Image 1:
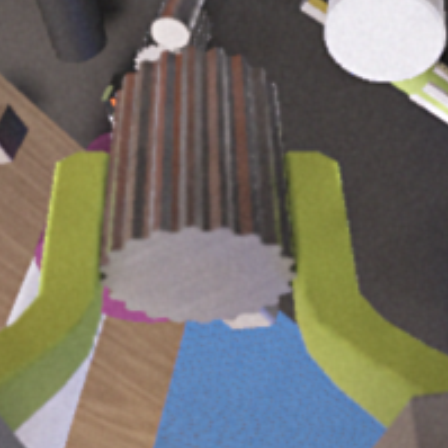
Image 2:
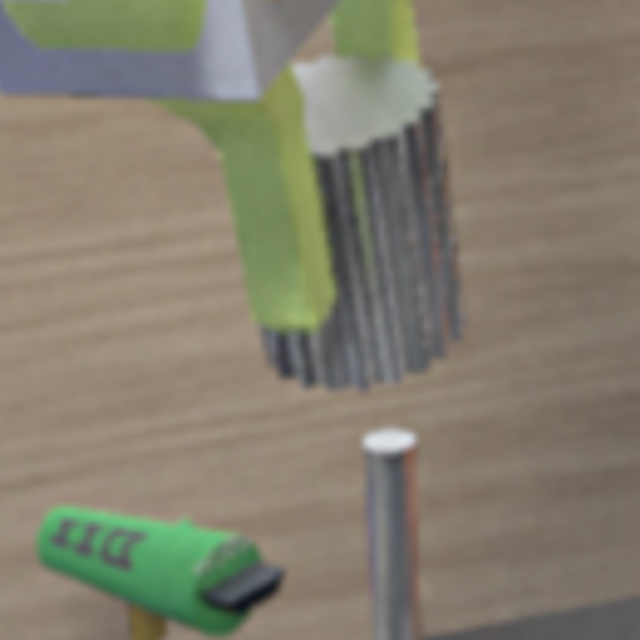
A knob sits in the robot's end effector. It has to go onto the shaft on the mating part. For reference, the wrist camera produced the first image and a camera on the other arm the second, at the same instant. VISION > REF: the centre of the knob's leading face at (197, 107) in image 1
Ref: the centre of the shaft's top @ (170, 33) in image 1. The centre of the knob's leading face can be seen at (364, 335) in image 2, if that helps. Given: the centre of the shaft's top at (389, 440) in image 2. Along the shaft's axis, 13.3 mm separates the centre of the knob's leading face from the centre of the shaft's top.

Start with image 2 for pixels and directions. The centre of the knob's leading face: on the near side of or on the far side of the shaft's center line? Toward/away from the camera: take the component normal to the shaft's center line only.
near side

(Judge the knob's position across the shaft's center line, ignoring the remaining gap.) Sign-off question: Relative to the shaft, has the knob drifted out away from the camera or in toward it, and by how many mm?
In toward the camera, 7 mm

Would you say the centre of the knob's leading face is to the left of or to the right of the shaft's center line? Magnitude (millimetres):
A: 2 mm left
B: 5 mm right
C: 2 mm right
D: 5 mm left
A

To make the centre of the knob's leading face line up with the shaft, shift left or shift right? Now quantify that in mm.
2 mm right

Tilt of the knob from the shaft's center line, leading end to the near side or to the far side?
far side

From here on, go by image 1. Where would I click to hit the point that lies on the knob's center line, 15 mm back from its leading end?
(197, 210)

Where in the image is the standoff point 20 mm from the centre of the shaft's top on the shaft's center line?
(125, 142)

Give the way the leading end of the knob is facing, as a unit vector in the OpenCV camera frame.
[-0.05, -0.71, 0.70]

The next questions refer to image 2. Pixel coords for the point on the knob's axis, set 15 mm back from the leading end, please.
(341, 192)

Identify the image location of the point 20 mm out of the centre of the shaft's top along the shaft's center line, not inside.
(381, 244)

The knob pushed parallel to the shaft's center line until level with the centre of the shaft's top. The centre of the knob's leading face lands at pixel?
(369, 466)

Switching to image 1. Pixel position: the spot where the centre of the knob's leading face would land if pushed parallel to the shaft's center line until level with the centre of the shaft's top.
(220, 37)
